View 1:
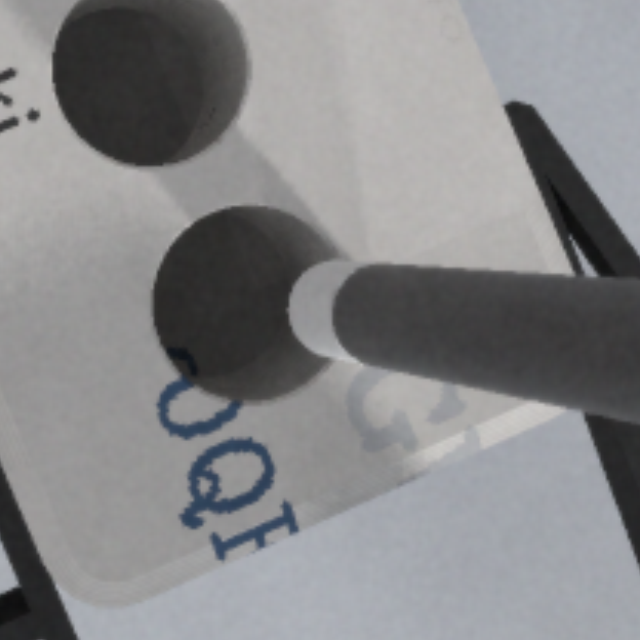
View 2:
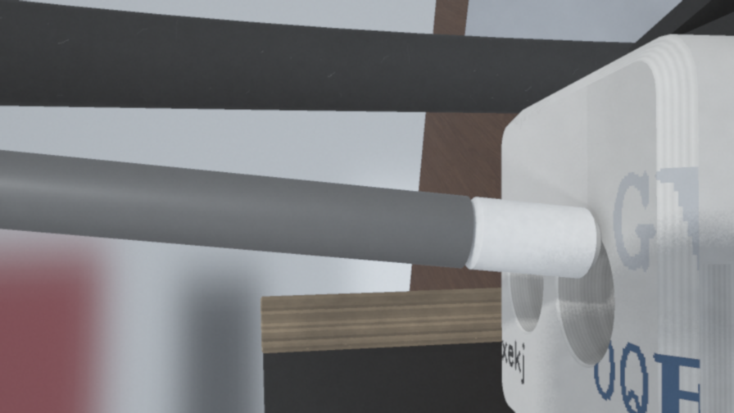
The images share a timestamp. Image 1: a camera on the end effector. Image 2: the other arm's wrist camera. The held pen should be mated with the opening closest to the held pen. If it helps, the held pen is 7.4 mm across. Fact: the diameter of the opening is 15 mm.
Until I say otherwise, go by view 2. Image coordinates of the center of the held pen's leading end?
[588, 243]

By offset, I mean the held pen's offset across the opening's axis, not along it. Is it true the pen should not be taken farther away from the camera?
No

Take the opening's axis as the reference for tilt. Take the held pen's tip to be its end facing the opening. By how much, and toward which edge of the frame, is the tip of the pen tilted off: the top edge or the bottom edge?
5° toward the bottom edge

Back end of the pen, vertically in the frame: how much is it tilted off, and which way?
5°, up

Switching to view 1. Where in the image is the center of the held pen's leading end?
[331, 308]

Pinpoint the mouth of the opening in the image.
[250, 303]

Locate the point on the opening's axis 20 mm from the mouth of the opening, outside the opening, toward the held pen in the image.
[289, 312]

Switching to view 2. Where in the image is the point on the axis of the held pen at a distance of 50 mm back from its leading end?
[89, 197]

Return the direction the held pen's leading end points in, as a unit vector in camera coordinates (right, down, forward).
[0.99, 0.09, 0.12]

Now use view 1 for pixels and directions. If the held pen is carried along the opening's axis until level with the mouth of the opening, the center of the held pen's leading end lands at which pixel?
[331, 308]

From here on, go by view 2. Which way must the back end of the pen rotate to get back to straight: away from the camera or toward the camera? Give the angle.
Away from the camera, 3°

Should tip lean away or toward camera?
toward

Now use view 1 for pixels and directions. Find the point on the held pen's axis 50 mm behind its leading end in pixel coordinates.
[570, 341]

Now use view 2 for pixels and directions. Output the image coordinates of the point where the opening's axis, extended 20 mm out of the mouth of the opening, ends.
[398, 295]

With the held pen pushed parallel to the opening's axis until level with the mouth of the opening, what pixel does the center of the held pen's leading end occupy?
[592, 243]

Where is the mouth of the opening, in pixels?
[581, 293]
